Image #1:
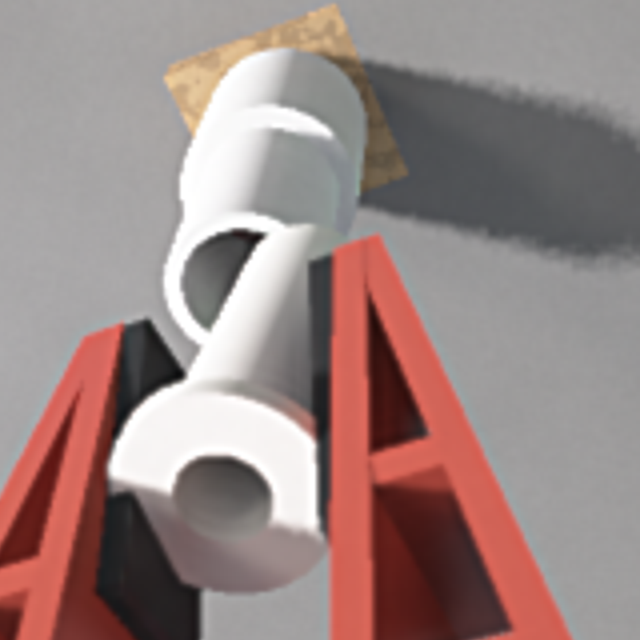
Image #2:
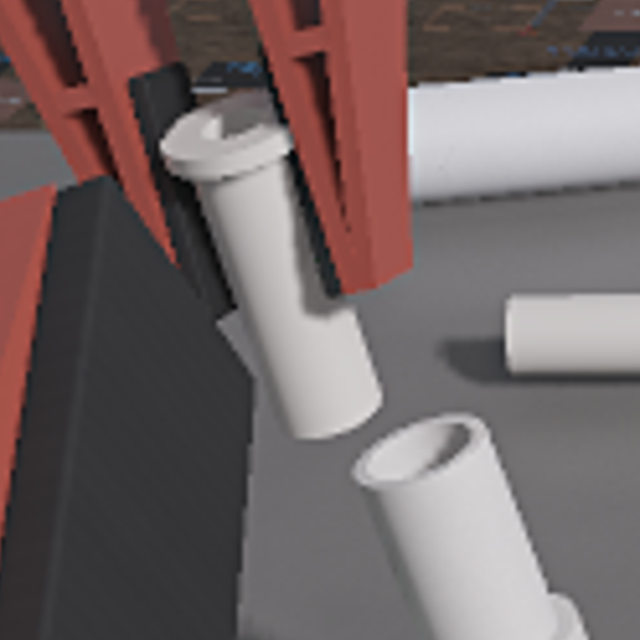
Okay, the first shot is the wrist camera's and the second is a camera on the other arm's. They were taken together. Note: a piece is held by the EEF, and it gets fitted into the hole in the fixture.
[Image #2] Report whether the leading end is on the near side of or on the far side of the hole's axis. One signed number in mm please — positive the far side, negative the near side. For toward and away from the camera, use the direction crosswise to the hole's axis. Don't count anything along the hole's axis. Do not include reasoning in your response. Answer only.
2.3
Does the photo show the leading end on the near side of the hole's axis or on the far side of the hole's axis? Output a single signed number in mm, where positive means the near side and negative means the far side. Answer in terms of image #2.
-2.3
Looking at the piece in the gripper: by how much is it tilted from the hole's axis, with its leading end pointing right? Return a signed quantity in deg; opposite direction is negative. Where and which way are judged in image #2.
-3
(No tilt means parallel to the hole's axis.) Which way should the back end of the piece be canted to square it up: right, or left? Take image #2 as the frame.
It should be canted left.
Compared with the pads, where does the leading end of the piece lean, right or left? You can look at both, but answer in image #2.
left
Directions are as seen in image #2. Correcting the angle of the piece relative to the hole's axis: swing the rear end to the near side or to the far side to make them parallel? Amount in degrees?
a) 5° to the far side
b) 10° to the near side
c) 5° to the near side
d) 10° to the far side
a
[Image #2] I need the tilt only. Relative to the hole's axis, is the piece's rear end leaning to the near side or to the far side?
near side
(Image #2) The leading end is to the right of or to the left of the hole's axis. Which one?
left
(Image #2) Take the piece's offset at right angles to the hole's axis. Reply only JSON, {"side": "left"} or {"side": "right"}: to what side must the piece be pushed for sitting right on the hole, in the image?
{"side": "right"}
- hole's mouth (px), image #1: [243, 288]
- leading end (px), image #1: [311, 286]
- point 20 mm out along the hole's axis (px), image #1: [211, 406]
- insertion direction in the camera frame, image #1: [0.07, -0.51, 0.86]
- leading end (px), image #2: [329, 410]
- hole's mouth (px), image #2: [419, 450]
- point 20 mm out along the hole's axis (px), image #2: [348, 269]
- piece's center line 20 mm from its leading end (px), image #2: [268, 229]
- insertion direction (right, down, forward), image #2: [0.31, 0.87, 0.39]
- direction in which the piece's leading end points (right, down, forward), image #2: [0.24, 0.86, 0.45]
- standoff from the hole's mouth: 6.4 mm
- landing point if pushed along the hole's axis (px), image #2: [352, 467]
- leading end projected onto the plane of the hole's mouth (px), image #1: [317, 253]
